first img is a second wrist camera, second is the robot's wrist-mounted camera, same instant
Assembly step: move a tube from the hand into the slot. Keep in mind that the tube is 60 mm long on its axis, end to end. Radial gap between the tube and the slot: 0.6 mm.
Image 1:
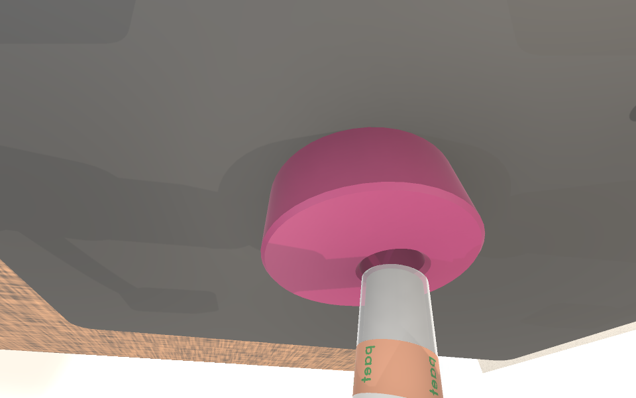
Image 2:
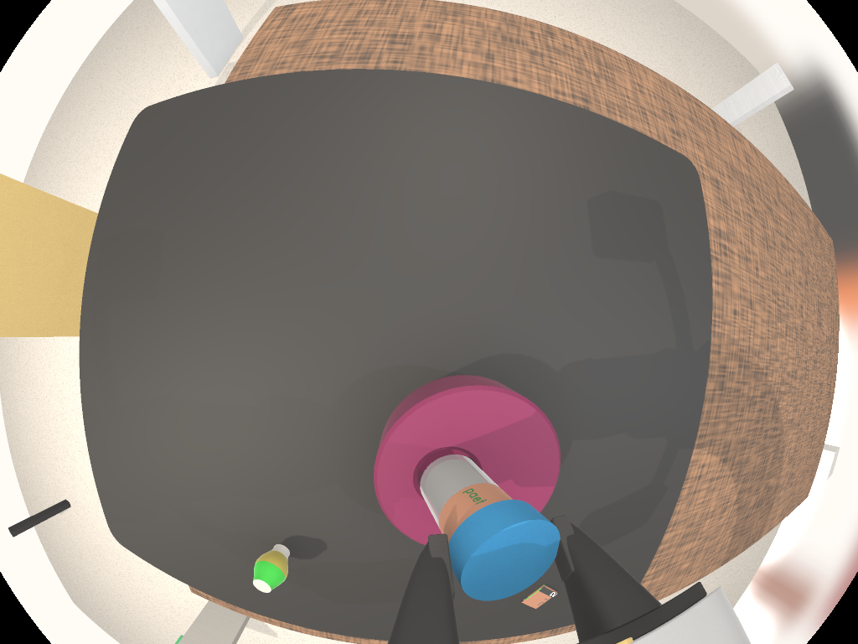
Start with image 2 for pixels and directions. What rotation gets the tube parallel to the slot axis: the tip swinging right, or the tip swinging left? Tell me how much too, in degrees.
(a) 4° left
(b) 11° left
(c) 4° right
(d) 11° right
d

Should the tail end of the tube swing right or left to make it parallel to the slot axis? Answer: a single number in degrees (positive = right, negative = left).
-11

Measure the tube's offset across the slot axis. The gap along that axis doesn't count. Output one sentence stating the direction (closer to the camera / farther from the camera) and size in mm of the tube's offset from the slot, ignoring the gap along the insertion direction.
The tube is 1 mm closer to the camera.

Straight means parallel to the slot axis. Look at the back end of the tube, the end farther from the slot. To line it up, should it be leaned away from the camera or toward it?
Toward it

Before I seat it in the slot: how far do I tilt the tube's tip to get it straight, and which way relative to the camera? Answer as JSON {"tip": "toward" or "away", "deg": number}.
{"tip": "away", "deg": 3}
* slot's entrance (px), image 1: (392, 269)
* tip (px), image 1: (393, 280)
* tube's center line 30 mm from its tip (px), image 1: (395, 357)
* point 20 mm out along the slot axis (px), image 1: (403, 315)
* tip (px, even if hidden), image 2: (449, 480)
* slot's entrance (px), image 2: (448, 478)
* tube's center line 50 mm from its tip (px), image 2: (499, 546)
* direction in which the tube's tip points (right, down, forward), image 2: [-0.26, 0.02, 0.97]
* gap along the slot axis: 5 mm
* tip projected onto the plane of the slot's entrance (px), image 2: (448, 476)
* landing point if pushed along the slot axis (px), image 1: (391, 270)

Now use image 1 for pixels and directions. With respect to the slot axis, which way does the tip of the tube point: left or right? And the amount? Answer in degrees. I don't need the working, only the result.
right, 10°

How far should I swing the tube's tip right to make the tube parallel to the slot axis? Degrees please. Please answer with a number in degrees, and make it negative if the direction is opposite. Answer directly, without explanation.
-10
